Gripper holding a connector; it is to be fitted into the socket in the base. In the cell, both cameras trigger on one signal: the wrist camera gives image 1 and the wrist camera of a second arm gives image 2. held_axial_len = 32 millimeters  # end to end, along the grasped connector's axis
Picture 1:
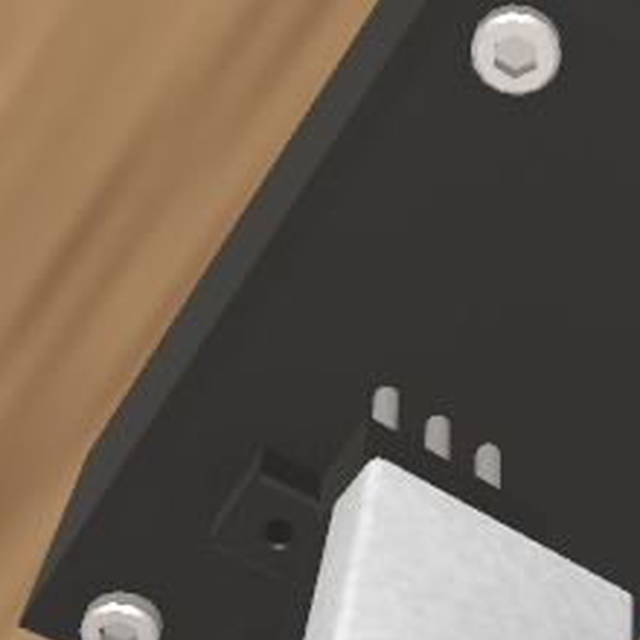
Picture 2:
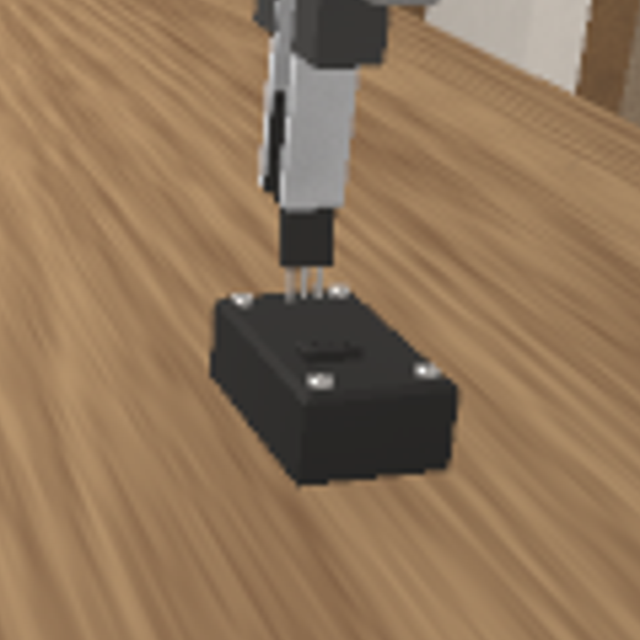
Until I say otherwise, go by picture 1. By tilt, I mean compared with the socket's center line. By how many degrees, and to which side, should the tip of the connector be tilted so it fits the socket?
3° to the right
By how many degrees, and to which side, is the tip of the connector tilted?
3° to the left
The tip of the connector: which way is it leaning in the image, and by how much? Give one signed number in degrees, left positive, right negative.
3°
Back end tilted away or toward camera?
toward
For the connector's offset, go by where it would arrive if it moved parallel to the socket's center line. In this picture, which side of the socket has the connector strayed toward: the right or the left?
It has strayed toward the right.
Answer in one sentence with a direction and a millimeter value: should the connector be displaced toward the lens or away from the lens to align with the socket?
It should be displaced 15 mm away from the lens.
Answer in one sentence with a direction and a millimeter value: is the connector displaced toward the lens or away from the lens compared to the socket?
It is displaced 15 mm toward the lens.
